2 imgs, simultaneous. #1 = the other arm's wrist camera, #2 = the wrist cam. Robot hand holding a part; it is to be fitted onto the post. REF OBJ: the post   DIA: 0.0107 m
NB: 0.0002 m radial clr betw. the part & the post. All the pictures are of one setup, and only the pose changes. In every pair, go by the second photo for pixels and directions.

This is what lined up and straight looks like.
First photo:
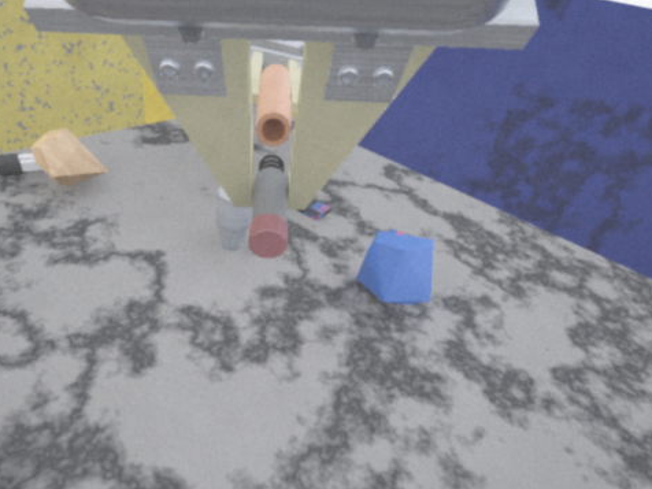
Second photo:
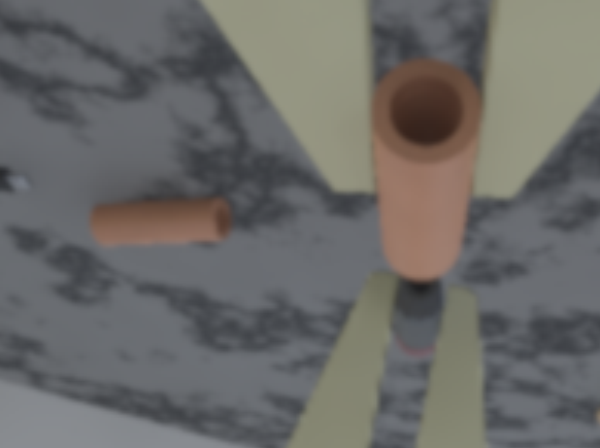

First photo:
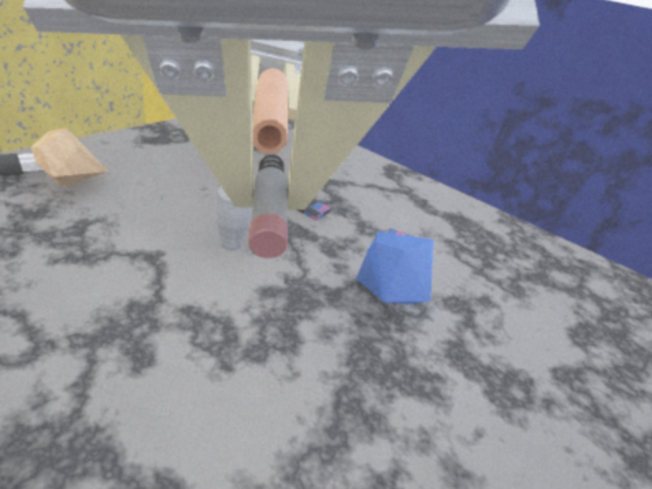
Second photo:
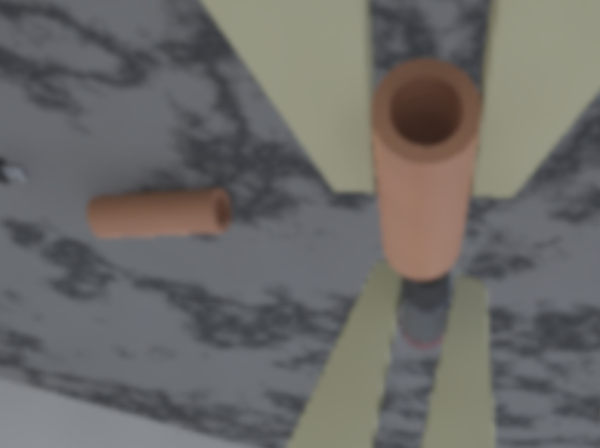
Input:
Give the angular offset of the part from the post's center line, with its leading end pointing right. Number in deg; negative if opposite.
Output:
0.0
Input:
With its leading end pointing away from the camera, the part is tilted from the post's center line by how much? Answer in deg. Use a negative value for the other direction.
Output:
0.0
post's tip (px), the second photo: (427, 271)

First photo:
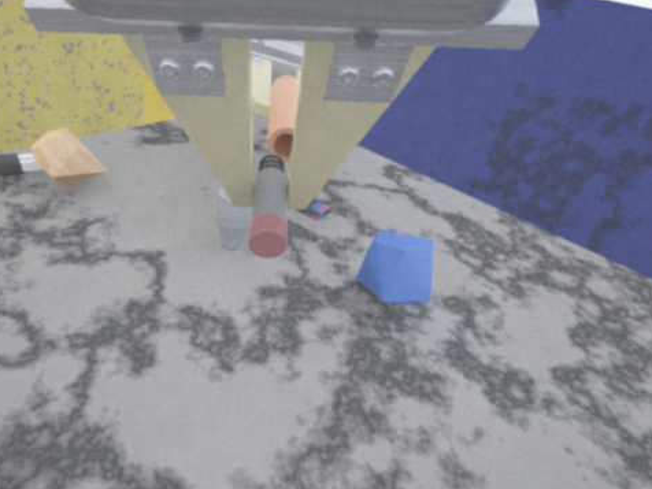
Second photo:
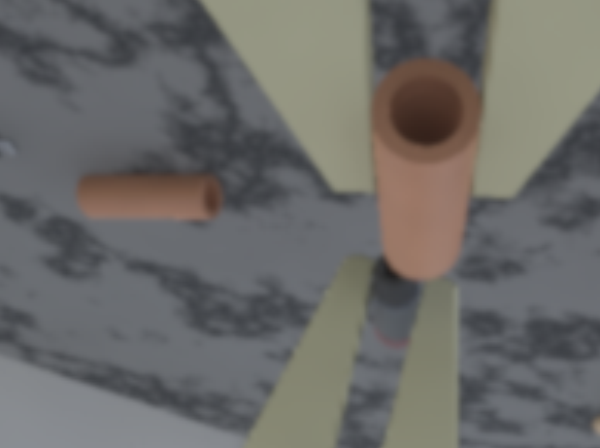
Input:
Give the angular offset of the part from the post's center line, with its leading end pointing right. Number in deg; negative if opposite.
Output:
0.0
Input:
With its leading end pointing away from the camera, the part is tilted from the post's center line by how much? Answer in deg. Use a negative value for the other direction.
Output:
0.0
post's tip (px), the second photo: (394, 268)

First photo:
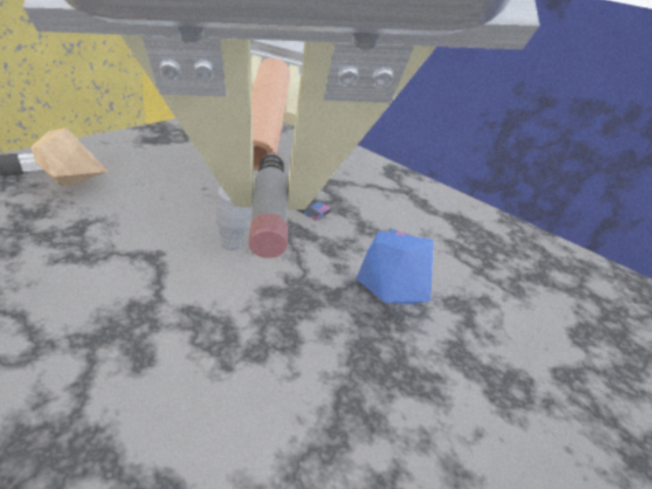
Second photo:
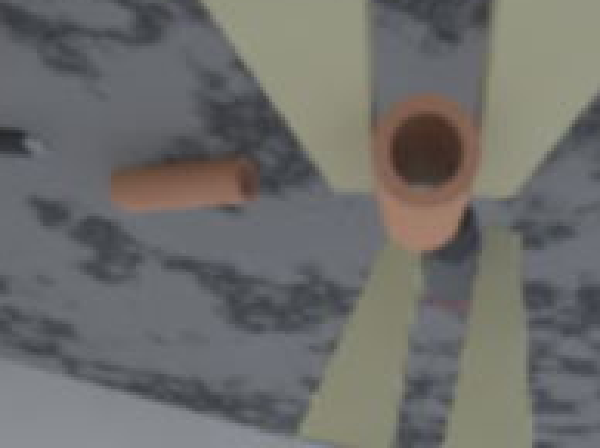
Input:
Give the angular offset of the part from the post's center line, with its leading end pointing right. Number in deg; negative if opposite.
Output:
-2.4
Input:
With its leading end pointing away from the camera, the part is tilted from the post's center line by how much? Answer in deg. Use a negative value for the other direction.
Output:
13.1
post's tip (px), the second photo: (453, 215)

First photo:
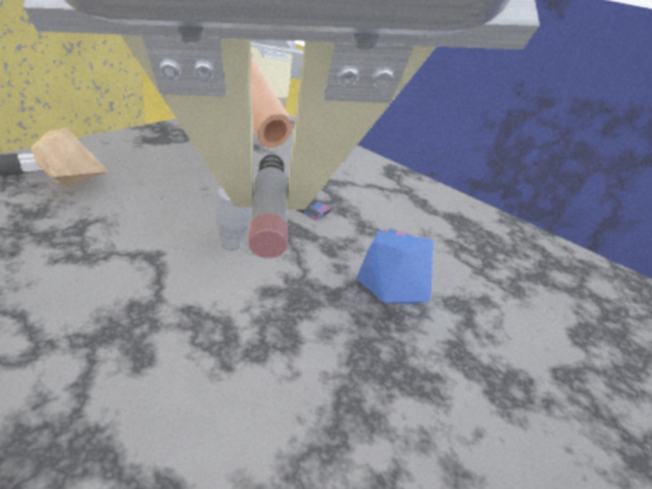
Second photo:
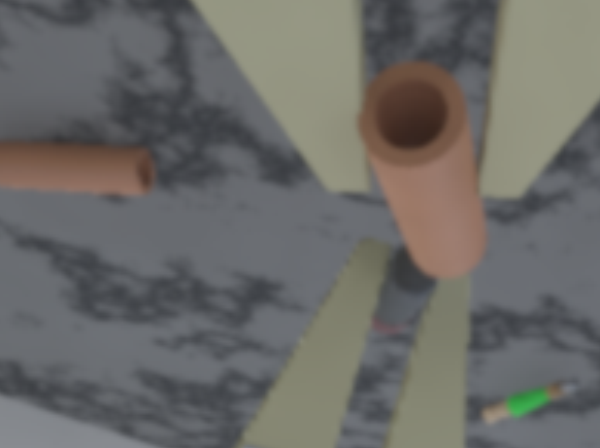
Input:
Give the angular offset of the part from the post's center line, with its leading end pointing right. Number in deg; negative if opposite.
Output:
20.2
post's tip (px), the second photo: (427, 252)
